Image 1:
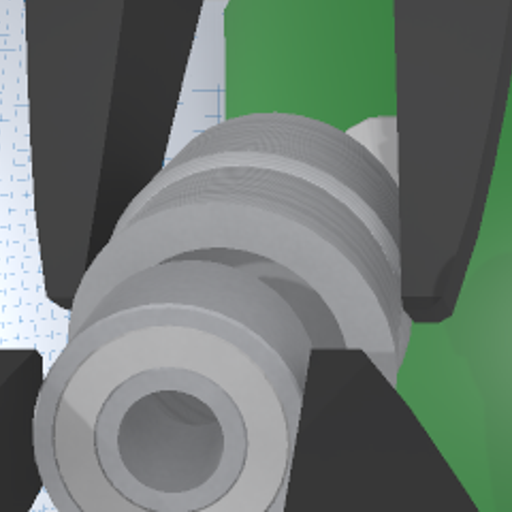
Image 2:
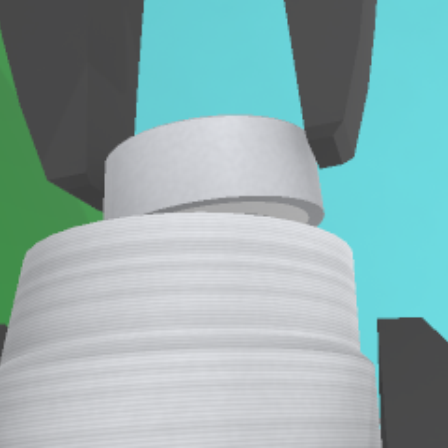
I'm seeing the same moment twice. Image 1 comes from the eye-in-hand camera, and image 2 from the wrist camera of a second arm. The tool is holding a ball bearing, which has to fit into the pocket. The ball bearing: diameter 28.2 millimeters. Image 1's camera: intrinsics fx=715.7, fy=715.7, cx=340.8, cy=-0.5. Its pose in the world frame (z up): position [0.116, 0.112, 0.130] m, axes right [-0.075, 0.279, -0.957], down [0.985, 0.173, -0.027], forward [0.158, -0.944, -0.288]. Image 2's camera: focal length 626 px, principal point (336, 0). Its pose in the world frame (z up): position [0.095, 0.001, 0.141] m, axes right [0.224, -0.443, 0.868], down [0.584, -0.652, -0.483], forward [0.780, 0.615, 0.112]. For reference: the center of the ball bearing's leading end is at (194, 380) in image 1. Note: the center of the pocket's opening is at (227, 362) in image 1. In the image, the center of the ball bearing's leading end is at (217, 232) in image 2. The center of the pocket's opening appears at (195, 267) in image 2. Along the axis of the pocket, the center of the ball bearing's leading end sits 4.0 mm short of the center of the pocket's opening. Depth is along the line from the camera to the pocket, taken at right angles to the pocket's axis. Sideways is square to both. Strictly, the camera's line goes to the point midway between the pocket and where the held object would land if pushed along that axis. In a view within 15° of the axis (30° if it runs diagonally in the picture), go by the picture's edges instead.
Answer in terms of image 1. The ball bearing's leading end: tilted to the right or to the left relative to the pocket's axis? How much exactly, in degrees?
Left, 3°
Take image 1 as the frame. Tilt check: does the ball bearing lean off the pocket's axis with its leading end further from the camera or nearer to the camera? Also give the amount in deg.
Further, 6°
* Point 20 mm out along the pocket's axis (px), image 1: (167, 503)
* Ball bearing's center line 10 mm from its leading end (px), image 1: (171, 440)
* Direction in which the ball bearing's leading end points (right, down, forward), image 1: [0.03, -0.07, 1.00]
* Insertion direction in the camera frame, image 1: [0.12, -0.15, 0.98]
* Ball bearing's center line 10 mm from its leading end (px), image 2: (213, 158)
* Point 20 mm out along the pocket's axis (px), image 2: (205, 123)
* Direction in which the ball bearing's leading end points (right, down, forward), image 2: [0.16, 0.82, -0.55]
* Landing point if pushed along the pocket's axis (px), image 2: (216, 264)
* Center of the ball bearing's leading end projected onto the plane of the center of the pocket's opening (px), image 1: (205, 358)
